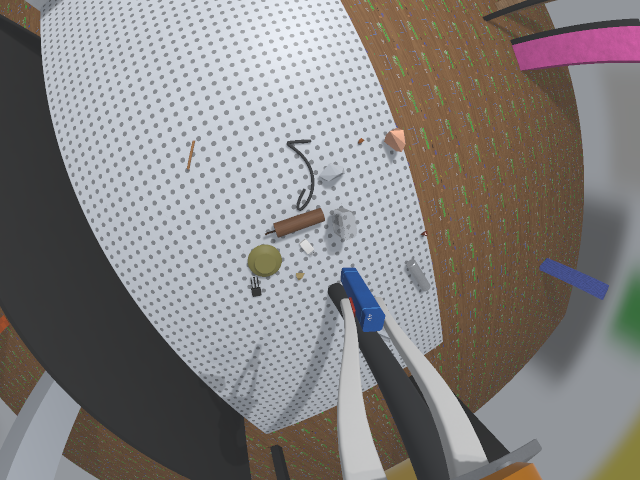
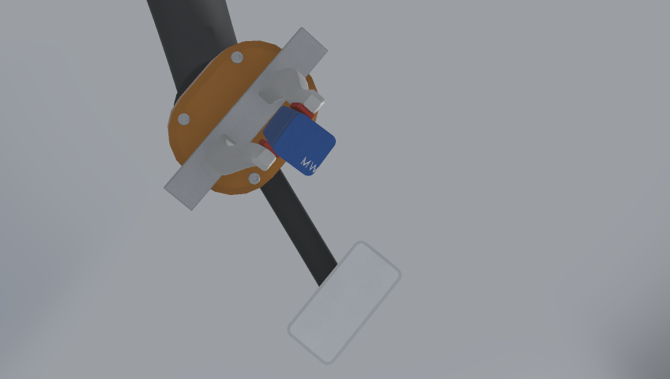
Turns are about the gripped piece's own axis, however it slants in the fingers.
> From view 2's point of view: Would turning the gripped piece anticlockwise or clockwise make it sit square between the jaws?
clockwise
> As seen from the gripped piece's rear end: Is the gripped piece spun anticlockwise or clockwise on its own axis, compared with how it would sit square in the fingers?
clockwise
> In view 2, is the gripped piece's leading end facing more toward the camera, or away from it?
toward
